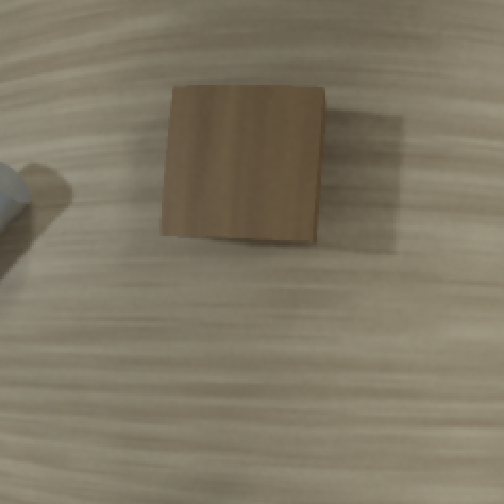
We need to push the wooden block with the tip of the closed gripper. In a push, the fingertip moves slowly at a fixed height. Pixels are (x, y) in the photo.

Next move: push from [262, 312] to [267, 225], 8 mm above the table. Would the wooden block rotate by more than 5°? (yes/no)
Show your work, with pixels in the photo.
In the photo, it goes mostly up.
The center of mass is at [247, 165].
The push's line passes right of the center of mass.
Pushing up, right of the center of mass, turns it counterclockwise.
Answer: yes
